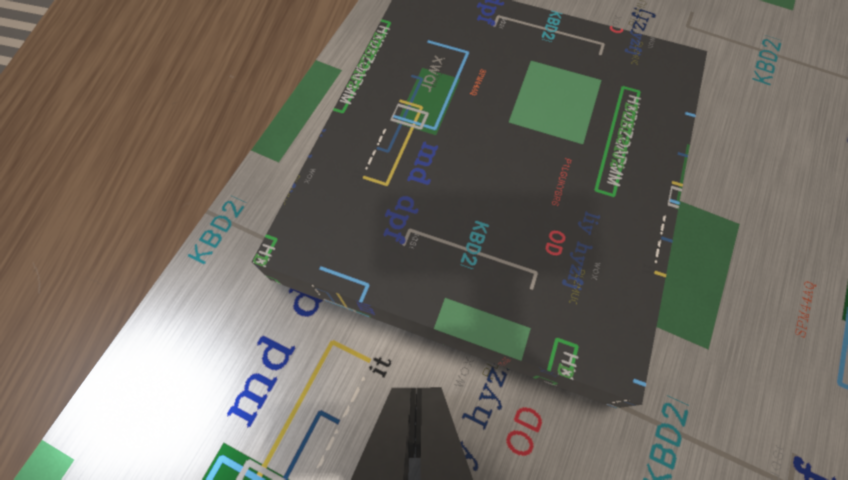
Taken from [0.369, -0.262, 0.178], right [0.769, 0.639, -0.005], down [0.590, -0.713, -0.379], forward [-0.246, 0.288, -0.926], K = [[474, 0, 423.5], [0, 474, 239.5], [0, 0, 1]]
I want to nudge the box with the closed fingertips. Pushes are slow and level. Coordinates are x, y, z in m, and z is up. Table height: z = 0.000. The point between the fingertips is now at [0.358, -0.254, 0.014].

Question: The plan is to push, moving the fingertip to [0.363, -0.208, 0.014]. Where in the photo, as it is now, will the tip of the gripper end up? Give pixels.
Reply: [511, 296]

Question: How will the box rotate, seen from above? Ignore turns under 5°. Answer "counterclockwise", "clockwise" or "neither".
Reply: counterclockwise

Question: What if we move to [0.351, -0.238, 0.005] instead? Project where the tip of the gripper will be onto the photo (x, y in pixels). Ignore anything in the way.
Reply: [429, 343]

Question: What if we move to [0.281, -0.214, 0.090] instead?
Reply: [275, 27]
